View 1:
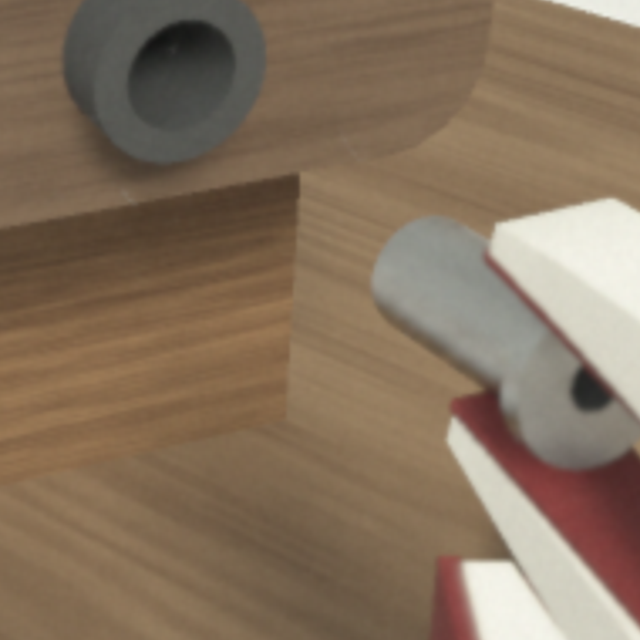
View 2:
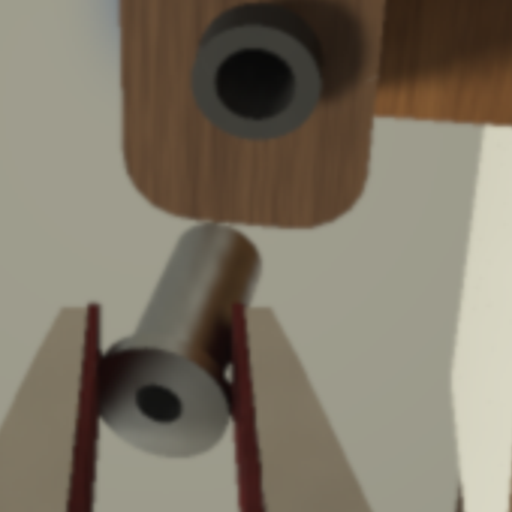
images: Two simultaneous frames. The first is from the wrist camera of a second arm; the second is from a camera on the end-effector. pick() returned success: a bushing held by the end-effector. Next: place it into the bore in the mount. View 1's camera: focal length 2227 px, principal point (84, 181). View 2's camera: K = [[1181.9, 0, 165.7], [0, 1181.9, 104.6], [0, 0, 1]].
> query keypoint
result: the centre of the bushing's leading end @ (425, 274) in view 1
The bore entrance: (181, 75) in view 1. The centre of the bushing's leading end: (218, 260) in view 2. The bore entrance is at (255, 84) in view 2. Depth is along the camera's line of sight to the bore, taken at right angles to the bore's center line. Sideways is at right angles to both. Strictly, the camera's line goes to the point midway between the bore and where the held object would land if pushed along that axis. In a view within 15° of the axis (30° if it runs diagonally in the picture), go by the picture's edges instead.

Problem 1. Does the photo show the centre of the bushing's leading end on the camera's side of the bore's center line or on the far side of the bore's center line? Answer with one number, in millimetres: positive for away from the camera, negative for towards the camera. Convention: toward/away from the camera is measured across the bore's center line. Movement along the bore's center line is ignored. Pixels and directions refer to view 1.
1
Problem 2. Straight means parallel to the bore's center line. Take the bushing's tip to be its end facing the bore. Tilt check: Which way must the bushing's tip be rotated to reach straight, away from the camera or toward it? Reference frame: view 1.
The tip must be rotated 5° toward the camera.
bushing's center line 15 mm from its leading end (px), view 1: (533, 343)
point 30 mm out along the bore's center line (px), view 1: (337, 209)
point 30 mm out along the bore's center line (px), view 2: (230, 204)
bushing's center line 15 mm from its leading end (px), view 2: (181, 349)
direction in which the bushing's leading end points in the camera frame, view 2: [0.28, -0.47, 0.84]
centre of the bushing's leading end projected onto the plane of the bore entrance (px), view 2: (255, 78)
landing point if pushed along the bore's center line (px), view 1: (191, 74)
